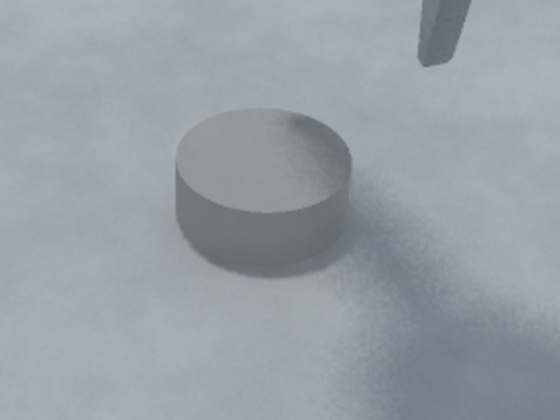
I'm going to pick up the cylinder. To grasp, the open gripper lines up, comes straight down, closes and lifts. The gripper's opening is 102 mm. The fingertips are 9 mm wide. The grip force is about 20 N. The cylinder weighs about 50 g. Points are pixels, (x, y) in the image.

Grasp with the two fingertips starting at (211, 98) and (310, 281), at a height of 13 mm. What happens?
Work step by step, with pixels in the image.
Way in: clear.
The fingers overlap it by 9 mm from their tips.
Width at the pads: 56 mm
Once gripped, the pads press on it head-on.
Weight: about 50 g
Center of mass: (262, 184), 2 mm horizontally from the middle of where it's gripped
The pads can hold that.
Answer: It's held firmly, and lifts cleanly.
